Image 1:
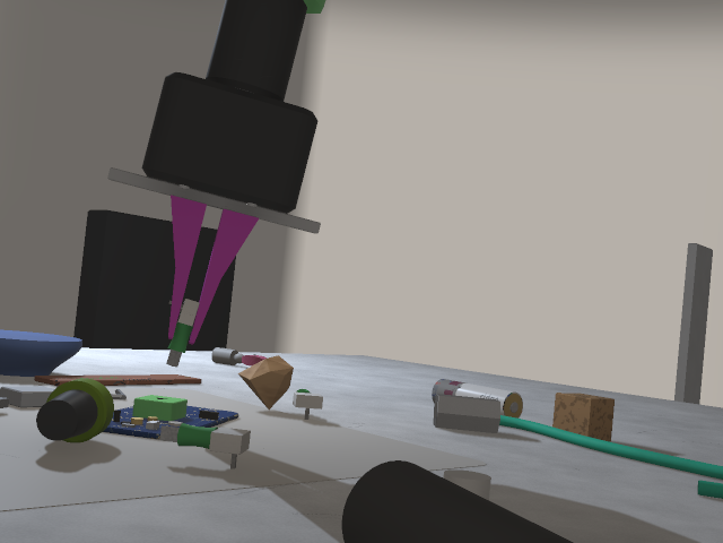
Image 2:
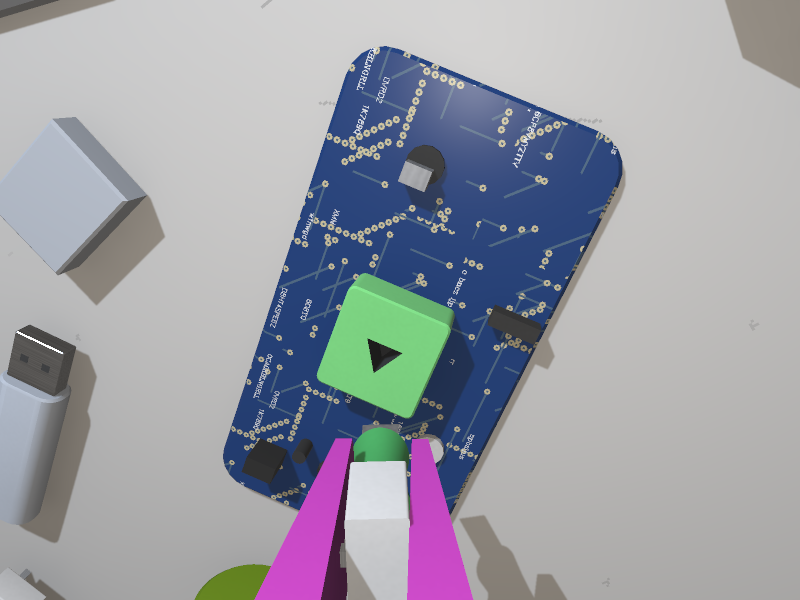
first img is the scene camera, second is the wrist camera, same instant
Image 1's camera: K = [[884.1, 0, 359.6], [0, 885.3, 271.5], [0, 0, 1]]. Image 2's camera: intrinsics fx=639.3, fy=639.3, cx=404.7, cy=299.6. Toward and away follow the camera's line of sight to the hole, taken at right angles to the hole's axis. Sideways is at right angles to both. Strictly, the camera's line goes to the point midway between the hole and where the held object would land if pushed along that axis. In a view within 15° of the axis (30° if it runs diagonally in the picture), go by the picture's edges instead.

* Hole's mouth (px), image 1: [161, 398]
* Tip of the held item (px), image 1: [171, 365]
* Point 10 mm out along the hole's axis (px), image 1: [163, 379]
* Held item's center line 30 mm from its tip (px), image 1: [189, 308]
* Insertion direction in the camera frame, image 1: [-0.10, 0.99, -0.04]
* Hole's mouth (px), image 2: [381, 355]
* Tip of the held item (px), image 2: [380, 433]
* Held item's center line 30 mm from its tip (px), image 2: [379, 551]
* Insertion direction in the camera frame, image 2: [0.16, -0.32, 0.93]
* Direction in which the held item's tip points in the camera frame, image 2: [-0.03, -0.29, 0.96]
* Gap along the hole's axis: 17.7 mm
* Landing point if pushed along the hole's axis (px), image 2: [399, 386]
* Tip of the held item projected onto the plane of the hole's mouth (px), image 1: [168, 400]

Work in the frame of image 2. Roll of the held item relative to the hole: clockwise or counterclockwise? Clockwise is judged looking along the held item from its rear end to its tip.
Counterclockwise

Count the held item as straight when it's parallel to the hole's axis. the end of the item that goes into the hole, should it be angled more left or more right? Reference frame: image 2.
right

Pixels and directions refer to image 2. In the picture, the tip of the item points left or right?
left

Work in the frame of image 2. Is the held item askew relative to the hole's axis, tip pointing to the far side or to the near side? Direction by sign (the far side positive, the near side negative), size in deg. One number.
6

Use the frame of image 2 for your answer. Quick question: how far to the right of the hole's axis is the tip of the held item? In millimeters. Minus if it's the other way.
5.6

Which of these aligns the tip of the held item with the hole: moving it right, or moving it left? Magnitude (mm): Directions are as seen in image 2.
Left, 5.6 mm

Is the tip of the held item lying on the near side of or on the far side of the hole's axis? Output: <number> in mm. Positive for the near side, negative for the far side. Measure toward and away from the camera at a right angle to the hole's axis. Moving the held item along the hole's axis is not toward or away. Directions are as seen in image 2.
-4.7
